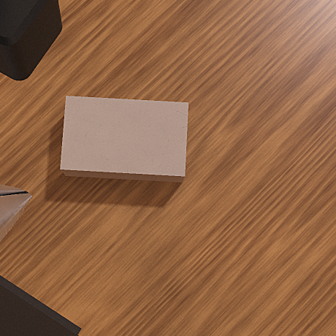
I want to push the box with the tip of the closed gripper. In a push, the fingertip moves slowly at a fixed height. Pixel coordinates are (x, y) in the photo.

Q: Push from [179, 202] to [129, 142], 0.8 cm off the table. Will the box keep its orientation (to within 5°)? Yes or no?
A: No
